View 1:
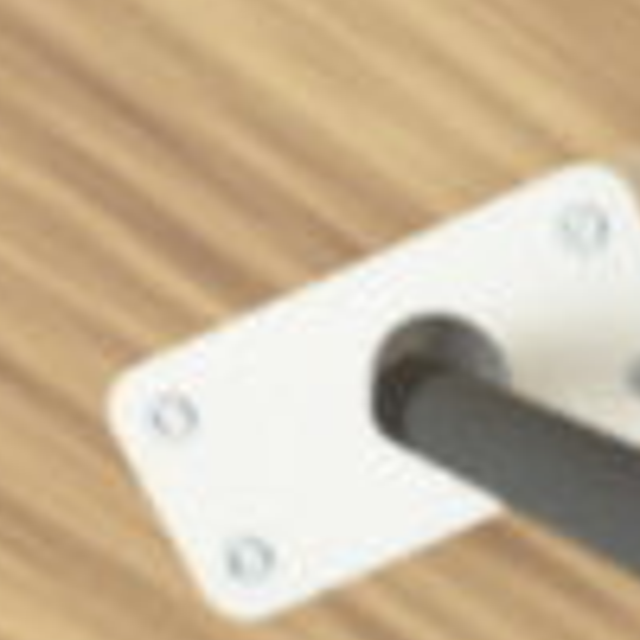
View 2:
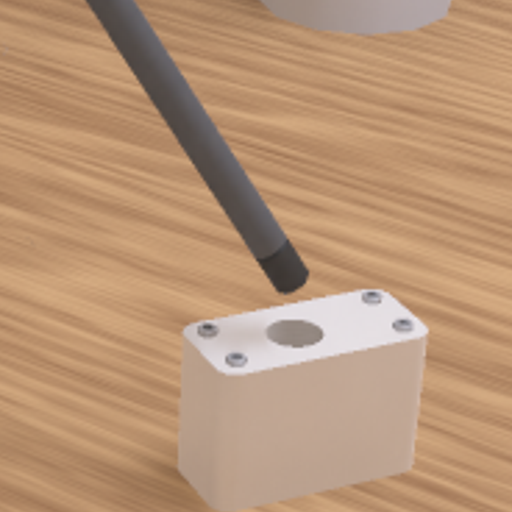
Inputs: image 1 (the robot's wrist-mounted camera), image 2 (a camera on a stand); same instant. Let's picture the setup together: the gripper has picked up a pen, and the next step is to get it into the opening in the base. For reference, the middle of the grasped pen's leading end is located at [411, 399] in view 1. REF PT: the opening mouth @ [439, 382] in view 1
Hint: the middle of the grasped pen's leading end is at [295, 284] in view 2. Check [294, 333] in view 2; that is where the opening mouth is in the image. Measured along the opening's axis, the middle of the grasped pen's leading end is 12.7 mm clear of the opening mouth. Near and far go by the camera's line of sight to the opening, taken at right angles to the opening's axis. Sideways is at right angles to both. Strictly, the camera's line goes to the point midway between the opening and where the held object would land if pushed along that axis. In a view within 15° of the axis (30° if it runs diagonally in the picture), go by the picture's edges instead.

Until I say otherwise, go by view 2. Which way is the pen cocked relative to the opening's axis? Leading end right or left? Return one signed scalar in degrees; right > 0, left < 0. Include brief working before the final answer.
Leading end at [295, 284]
50 mm back along its center line: [179, 107]
If it were straight, that would be at [310, 74]
The difference has a component of 128.9 px left
At about 4.61 px/mm, that's 128.9 / 4.61 = 28.0 mm
Its rear end leans asin(28.0 / 50) = 34° that way, so its leading end points right
Answer: 34
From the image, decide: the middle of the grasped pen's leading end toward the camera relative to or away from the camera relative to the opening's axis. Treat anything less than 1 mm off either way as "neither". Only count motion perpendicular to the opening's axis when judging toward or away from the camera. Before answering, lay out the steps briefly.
View 2: leading end at [295, 284], opening at [294, 333]
View 1: leading end at [411, 399], opening at [439, 382]
Let g be the gap along the axis, d the offset away from view 2's camera, and s the offset to the right in view 2
s ≈ -0.7 mm
In view 2 it looks 10.9 mm out along the axis: 0.88 g + 0.47 d = 10.9
In view 1 it looks 0.0 mm across the axis (down is positive): 0.81 d - 0.59 s = 0.0
Solving: g = 12.7 mm, d = -0.5 mm
Answer: neither
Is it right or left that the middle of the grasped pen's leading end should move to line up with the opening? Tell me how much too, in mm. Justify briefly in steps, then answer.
Leading end at [295, 284], opening at [294, 333]
Gap along the axis ≈ 12.7 mm
Pushed straight in, it lands at [291, 334]
Its miss has a component of 3.0 px left
Scale that way ≈ 4.31 px/mm
Offset = 3.0 / 4.31 = 0.7 mm
Answer: Right, 0.7 mm
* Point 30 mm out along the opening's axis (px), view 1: [345, 440]
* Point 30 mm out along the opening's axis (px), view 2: [303, 213]
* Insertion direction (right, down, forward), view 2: [-0.01, 0.79, 0.61]
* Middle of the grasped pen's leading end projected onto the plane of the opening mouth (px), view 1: [447, 377]
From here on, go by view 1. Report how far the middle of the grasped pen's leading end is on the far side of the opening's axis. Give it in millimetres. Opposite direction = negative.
-0.9
